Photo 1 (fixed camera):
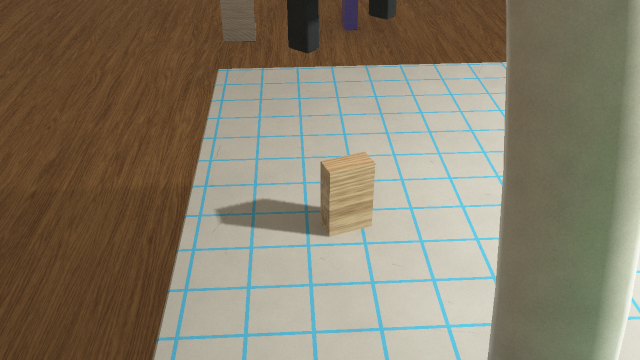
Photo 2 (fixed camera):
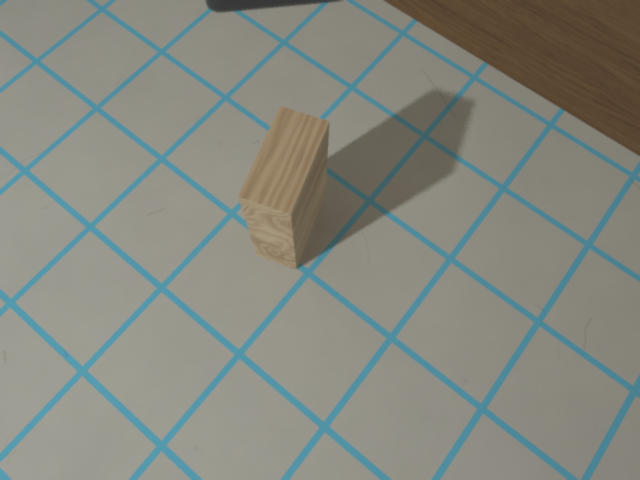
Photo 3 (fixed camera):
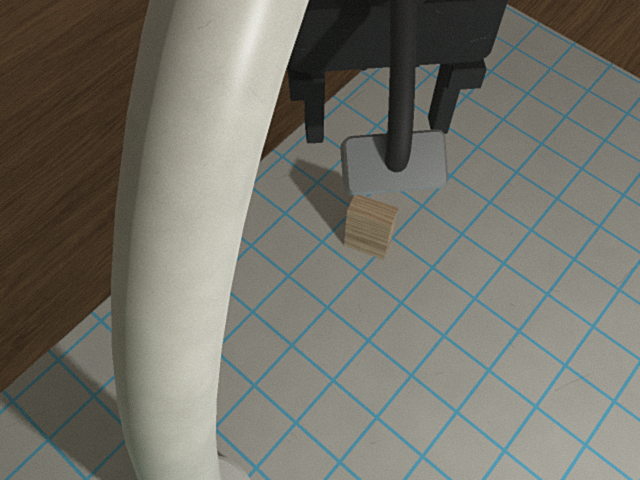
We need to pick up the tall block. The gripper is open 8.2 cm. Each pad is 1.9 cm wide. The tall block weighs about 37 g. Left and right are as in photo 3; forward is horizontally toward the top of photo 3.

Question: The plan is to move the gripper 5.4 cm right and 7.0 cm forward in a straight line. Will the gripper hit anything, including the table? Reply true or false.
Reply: false
